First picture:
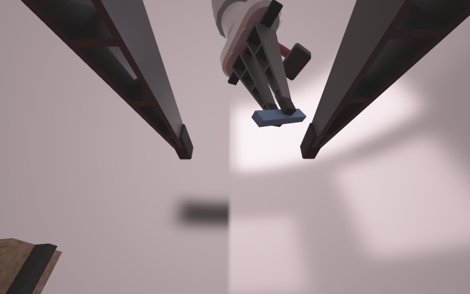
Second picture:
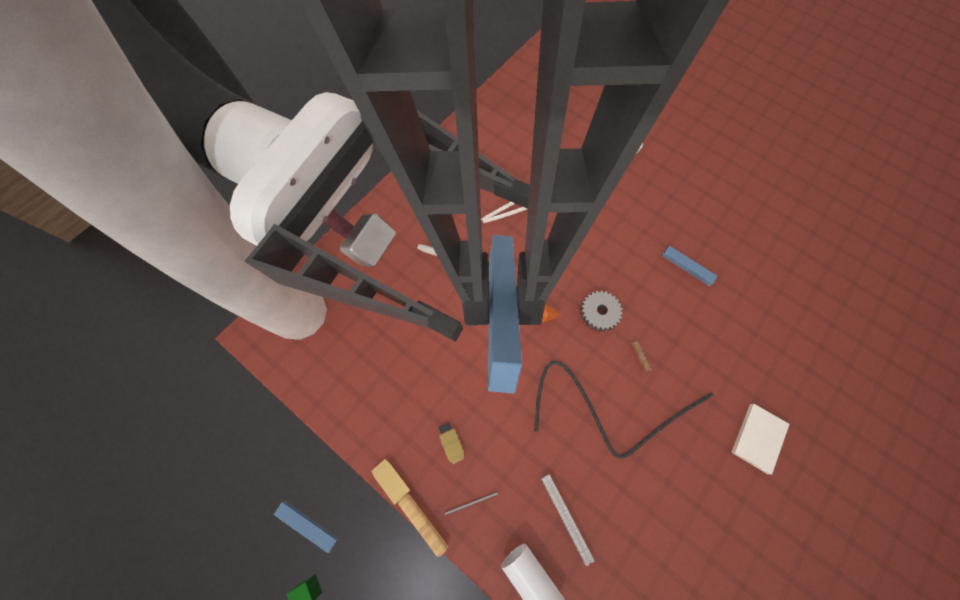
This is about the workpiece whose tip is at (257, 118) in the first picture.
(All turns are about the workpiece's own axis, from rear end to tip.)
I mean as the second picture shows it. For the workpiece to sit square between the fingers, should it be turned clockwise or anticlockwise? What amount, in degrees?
anticlockwise, 7°

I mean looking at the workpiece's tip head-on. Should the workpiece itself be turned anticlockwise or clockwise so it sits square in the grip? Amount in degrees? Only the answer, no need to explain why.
clockwise, 7°
